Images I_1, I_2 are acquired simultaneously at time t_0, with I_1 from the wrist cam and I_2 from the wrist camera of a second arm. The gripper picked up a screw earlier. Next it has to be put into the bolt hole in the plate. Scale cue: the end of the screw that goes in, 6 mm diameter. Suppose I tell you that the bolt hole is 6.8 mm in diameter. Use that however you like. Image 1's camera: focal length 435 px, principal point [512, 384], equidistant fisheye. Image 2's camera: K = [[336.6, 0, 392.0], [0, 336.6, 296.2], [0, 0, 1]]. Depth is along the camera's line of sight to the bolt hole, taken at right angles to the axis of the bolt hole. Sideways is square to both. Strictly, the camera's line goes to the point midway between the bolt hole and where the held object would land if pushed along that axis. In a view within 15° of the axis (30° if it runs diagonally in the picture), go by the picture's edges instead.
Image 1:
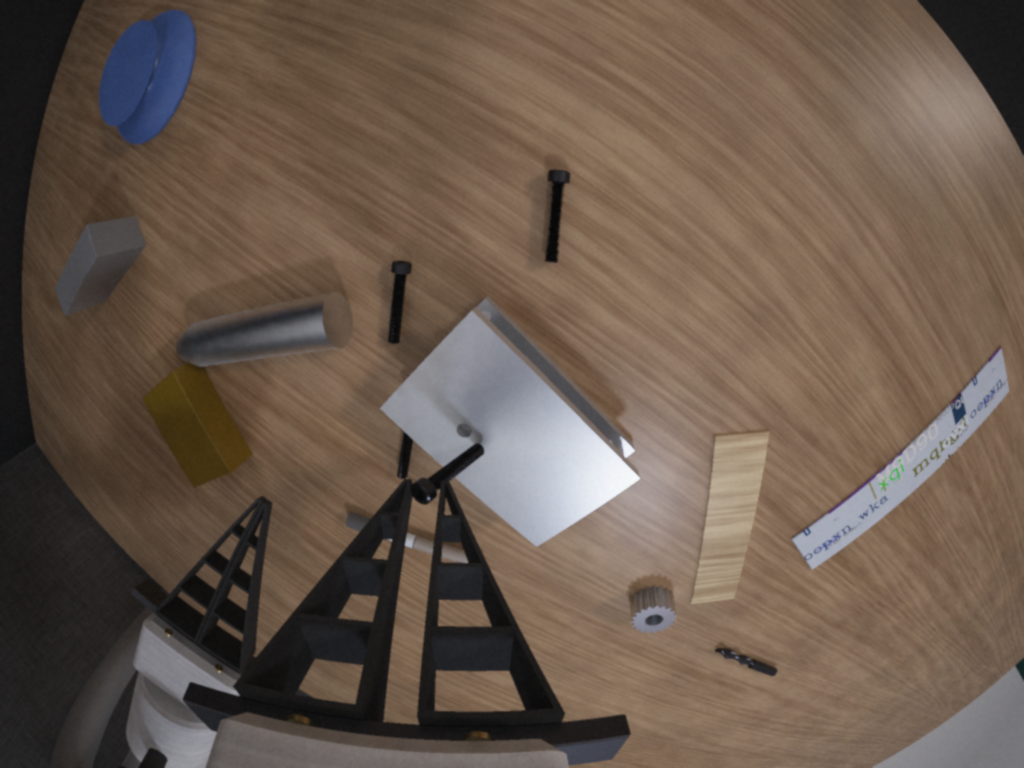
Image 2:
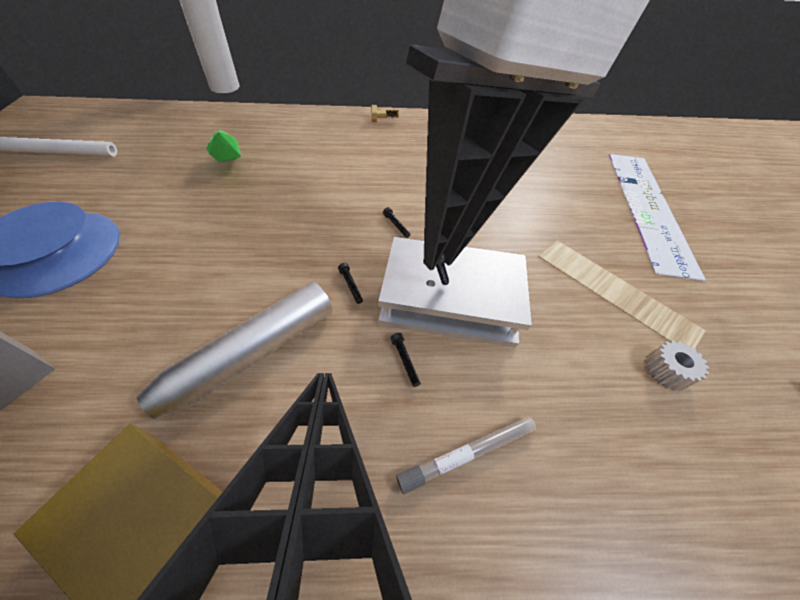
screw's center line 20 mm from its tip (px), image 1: [450, 471]
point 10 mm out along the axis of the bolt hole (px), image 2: [432, 274]
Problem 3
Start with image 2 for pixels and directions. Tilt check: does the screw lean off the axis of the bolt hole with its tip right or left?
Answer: right
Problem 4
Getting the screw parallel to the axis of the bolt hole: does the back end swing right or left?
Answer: right
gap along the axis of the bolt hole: 3 mm
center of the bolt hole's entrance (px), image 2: [430, 283]
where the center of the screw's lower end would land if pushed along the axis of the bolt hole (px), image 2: [444, 285]
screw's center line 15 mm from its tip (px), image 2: [442, 271]
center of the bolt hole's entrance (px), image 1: [464, 430]
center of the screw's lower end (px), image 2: [445, 281]
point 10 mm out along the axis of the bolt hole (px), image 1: [457, 442]
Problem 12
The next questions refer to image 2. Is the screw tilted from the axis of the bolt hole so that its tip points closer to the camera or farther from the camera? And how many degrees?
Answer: 17.0 deg farther
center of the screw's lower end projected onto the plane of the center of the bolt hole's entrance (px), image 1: [480, 445]
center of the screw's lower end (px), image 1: [479, 449]
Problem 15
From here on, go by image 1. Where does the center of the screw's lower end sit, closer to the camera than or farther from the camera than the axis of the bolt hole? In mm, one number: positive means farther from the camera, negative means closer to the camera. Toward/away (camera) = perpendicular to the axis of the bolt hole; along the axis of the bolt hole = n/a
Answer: 3
